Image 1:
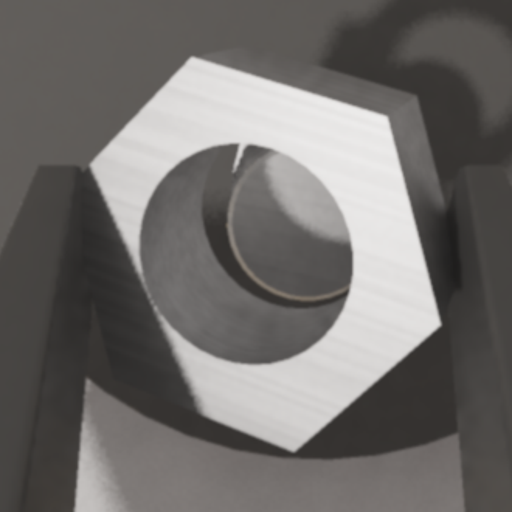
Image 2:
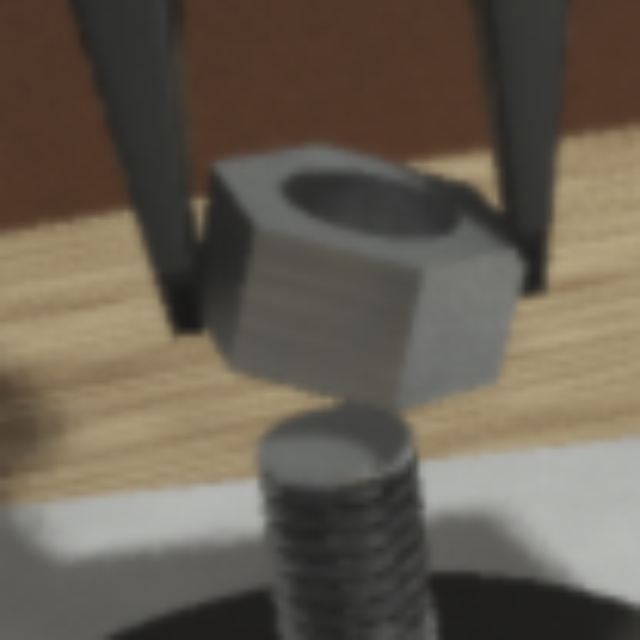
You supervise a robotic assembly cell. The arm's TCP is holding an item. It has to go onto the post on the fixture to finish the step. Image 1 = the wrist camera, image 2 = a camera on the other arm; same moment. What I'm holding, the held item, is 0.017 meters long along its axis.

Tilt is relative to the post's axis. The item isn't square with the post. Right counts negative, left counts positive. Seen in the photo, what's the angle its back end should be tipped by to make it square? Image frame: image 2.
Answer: 17°
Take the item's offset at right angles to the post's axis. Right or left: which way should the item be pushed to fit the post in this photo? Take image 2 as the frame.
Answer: It should be pushed to the left.
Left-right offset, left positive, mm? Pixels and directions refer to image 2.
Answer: -2.1 mm
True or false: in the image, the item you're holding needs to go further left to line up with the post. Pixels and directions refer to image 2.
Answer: True
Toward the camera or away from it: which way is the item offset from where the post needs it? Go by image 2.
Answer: Toward
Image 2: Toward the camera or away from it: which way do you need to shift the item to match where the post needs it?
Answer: Away
